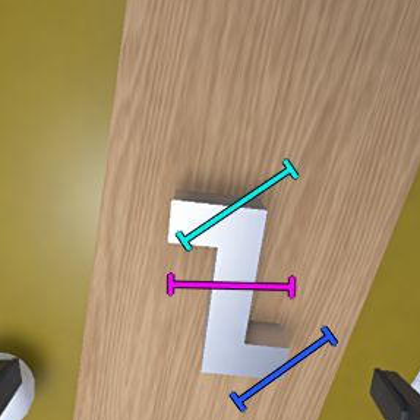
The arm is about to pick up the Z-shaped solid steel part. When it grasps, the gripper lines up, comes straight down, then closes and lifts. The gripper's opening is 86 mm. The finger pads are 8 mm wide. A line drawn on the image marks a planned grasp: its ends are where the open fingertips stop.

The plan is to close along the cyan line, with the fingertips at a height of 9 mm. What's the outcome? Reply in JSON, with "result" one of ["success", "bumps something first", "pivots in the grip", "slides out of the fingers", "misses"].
{"result": "pivots in the grip"}
